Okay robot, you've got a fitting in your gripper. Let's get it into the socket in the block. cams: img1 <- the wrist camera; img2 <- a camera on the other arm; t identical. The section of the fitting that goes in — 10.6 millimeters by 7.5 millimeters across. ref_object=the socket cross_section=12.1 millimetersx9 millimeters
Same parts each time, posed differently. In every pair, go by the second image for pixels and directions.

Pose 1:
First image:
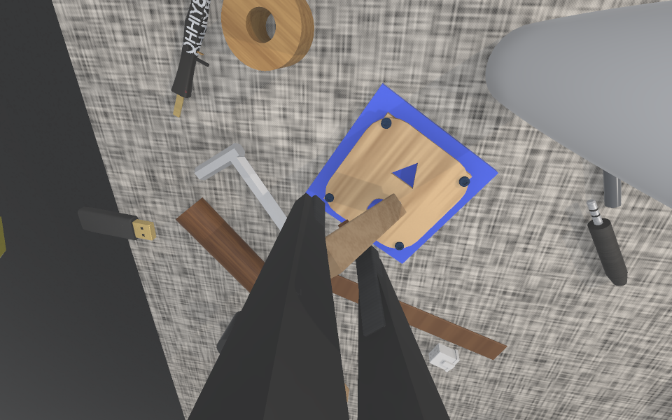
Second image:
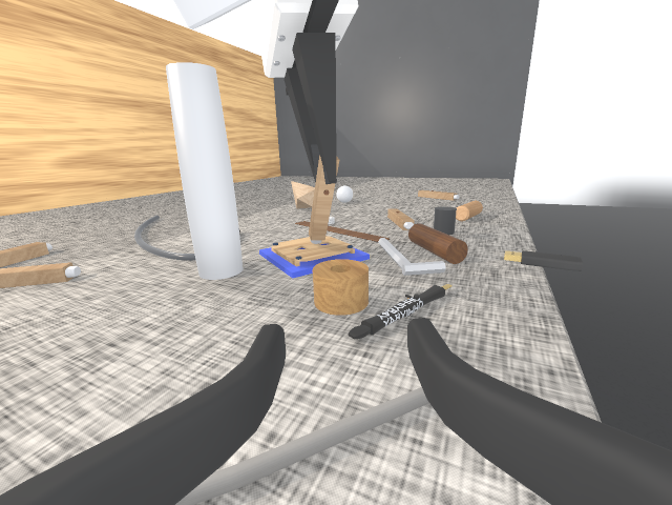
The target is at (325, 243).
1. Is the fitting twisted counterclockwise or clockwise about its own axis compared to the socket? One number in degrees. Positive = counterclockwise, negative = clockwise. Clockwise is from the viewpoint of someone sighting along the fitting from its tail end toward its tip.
-15
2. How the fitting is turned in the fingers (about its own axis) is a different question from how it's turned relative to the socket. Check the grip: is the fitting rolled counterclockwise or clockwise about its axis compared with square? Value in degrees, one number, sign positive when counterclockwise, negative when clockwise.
3
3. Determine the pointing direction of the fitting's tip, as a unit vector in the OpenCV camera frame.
[-0.17, 0.81, 0.57]
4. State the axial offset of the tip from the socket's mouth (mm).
1.4 mm

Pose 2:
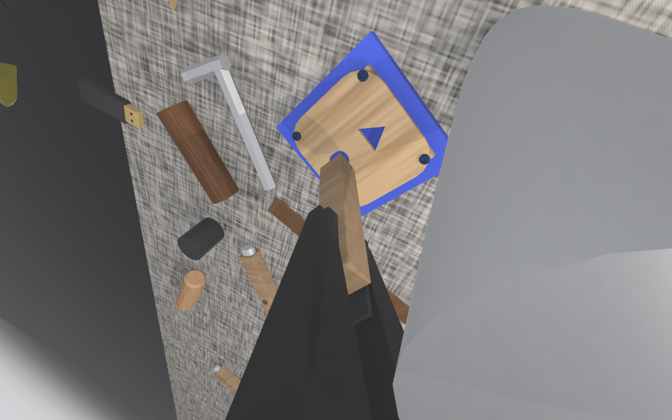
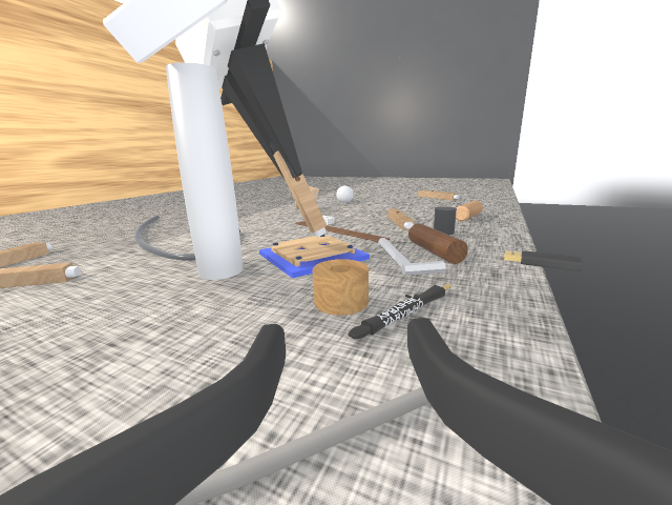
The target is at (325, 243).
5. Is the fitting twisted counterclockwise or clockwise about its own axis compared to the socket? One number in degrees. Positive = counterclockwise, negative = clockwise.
-5
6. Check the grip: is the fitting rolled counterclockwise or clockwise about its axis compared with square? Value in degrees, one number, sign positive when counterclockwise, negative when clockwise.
-3
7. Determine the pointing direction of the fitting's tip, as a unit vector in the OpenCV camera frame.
[0.42, 0.89, 0.19]
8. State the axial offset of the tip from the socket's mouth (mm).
8.4 mm

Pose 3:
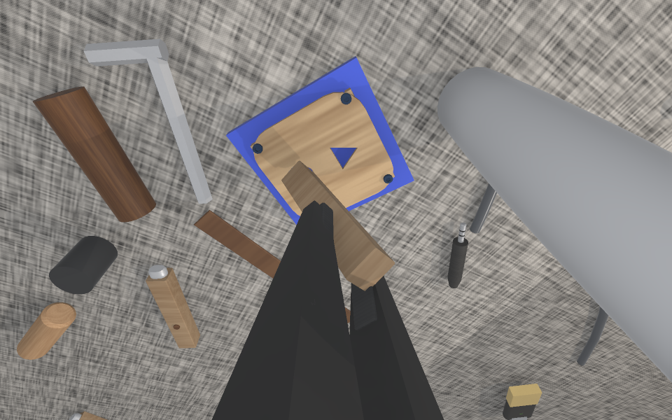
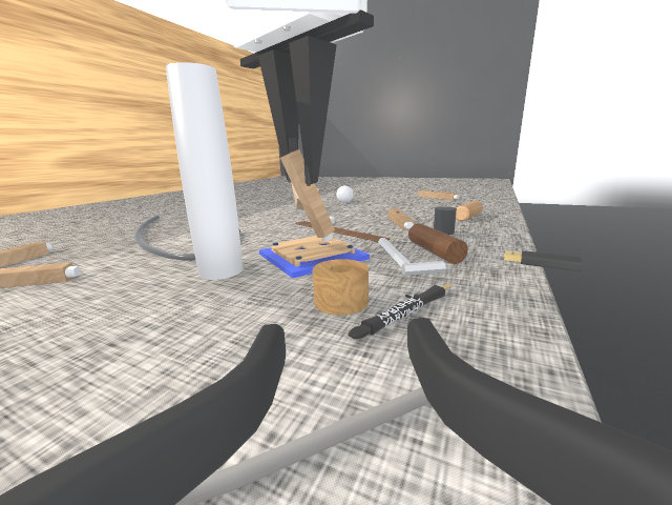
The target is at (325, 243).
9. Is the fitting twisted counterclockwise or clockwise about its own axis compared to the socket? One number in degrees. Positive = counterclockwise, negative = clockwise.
13
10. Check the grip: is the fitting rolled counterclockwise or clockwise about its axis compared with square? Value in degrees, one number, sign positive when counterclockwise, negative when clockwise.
2
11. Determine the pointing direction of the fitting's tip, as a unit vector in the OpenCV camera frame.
[0.39, 0.85, 0.36]
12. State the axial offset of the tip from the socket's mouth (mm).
5.0 mm

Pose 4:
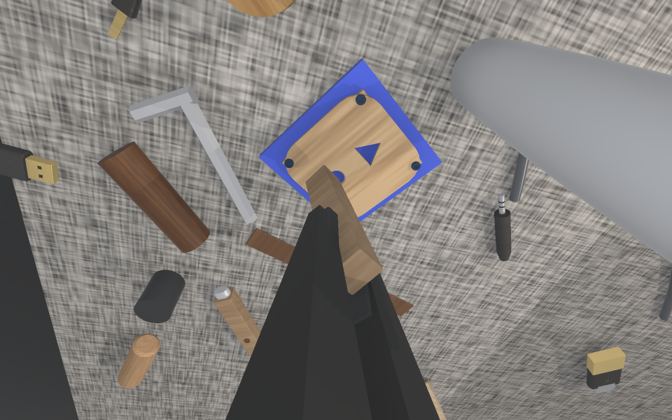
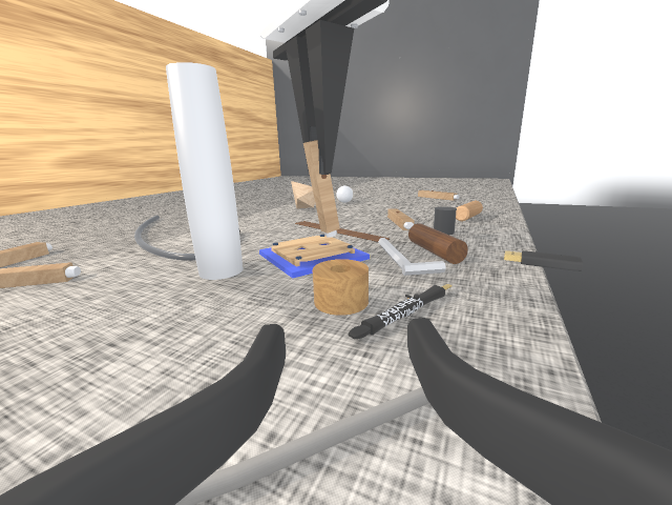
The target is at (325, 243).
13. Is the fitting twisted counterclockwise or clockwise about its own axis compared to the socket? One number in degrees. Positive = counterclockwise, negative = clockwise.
0
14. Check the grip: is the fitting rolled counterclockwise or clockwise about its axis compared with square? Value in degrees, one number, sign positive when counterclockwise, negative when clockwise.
0
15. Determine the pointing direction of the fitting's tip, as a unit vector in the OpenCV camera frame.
[0.17, 0.91, 0.38]
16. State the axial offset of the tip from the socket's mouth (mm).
9.1 mm
